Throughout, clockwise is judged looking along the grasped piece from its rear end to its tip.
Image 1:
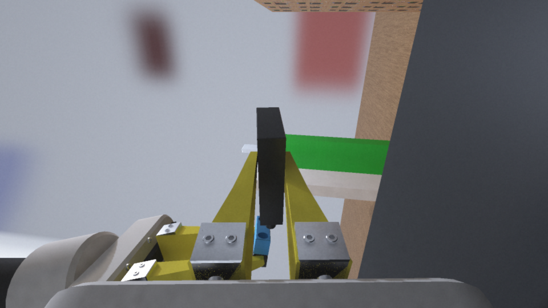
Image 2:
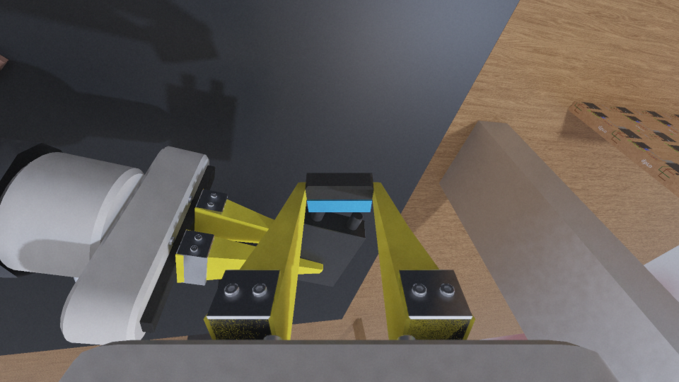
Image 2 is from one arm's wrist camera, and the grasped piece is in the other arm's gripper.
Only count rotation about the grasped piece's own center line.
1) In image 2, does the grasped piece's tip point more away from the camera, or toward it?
toward
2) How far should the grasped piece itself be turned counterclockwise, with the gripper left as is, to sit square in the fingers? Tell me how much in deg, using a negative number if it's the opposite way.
-3
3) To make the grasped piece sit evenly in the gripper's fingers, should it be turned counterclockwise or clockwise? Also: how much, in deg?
3 deg clockwise
